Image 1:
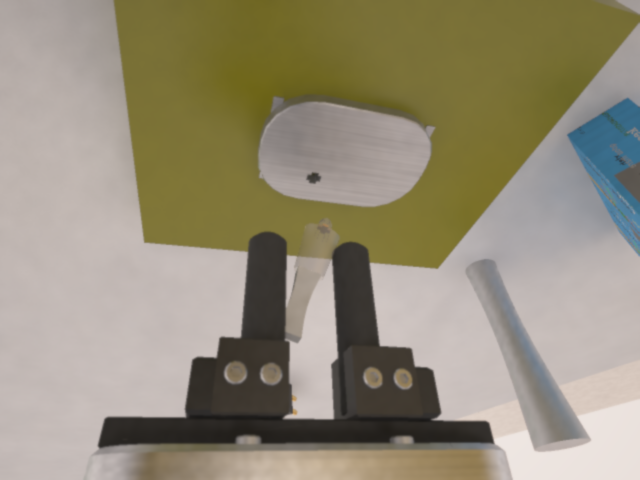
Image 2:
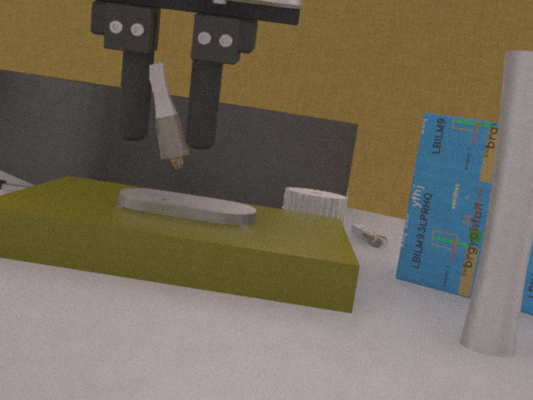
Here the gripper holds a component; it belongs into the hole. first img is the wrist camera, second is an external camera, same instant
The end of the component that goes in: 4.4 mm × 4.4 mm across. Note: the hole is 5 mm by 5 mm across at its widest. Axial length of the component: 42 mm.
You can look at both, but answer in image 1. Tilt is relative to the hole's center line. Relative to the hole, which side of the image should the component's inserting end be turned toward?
Left
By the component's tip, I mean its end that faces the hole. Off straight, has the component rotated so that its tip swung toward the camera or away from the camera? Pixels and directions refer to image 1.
Toward the camera
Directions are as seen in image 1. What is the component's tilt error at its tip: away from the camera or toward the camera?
The tip is off by 2° toward the camera.
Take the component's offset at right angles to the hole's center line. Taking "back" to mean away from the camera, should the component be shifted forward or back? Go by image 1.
forward
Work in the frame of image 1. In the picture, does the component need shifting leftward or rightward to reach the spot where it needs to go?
It needs shifting leftward.
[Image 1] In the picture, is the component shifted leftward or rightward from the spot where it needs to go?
It's shifted rightward.
